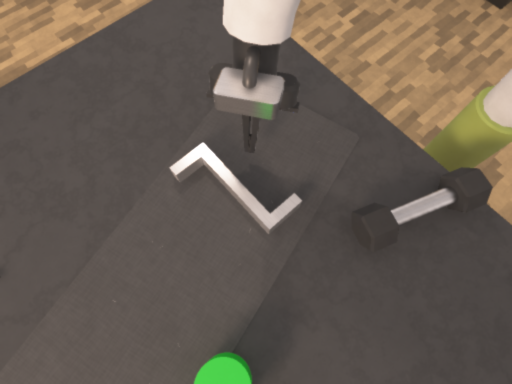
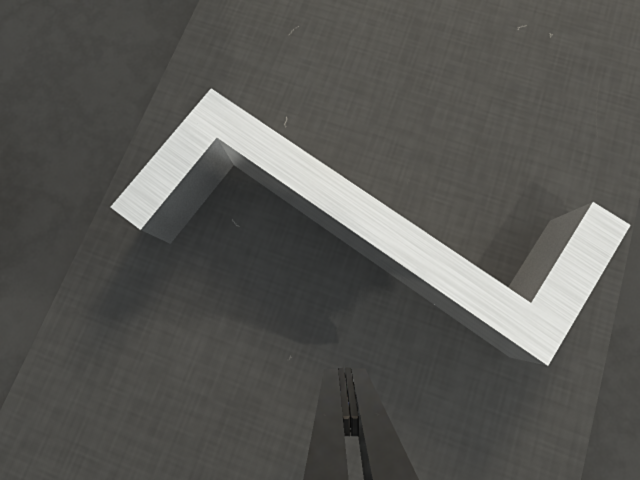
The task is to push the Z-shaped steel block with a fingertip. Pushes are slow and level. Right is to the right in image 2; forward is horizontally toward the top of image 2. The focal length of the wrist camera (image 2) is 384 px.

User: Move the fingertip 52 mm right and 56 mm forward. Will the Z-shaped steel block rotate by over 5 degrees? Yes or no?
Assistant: Yes

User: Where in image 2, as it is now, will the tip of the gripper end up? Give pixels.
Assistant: [480, 220]
